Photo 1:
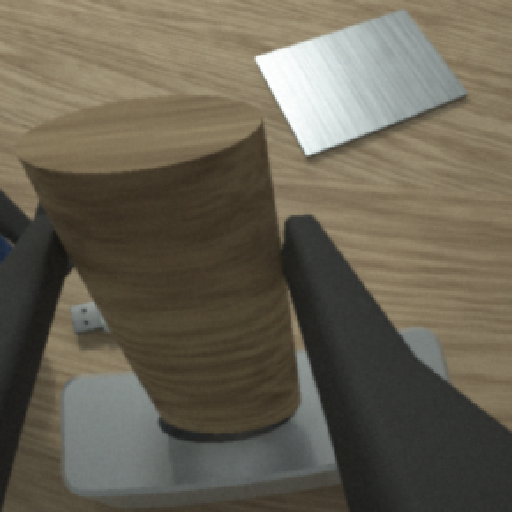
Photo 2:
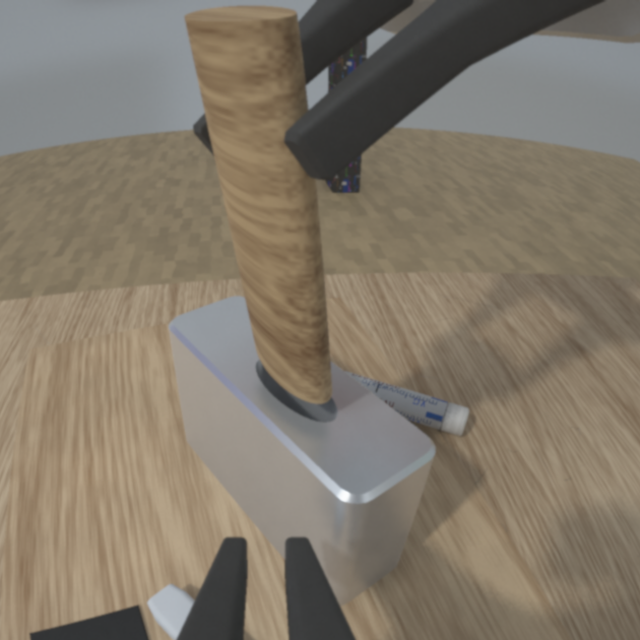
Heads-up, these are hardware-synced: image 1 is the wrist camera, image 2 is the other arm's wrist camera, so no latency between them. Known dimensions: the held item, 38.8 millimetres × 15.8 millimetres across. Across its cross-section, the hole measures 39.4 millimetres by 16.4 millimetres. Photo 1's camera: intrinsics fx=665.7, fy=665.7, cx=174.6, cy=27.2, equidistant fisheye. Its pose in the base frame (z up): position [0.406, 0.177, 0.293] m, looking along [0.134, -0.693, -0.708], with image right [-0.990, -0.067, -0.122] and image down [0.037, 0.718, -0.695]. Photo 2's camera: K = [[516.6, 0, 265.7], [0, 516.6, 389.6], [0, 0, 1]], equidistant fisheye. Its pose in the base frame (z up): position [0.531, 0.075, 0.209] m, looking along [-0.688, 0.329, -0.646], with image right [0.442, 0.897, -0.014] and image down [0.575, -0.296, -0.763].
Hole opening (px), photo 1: (227,415)
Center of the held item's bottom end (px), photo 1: (229,406)
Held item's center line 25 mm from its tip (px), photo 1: (215,368)
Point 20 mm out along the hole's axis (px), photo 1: (223,400)
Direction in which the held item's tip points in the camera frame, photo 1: [0.20, 0.81, 0.56]
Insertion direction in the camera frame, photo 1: [0.12, 0.70, 0.71]
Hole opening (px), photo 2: (294,387)
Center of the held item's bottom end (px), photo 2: (291,364)
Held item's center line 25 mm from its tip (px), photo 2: (282,304)
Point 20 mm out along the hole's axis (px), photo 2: (295,337)
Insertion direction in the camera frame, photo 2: [0.01, 0.76, 0.65]
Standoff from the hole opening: 9.2 mm
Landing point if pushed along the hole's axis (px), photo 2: (291,386)
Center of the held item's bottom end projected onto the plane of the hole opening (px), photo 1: (231,412)

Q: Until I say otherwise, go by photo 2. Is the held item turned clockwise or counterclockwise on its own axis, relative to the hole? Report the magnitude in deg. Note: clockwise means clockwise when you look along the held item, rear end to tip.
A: 5° clockwise

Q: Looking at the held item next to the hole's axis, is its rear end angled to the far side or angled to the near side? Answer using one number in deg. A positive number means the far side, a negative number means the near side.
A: -10

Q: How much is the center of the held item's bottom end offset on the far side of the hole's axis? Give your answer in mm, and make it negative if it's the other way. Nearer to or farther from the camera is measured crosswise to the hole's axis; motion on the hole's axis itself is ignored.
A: 0.5

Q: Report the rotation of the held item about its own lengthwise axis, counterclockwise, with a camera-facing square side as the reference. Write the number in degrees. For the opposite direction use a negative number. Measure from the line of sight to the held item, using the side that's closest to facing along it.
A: 27

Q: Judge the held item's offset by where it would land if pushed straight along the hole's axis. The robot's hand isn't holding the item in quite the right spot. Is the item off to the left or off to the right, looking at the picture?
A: It's off to the left.

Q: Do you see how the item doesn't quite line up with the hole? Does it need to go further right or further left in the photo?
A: It needs to go further right.

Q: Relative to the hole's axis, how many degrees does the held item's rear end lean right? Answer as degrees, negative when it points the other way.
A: -7

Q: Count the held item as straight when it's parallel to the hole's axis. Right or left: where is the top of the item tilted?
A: left
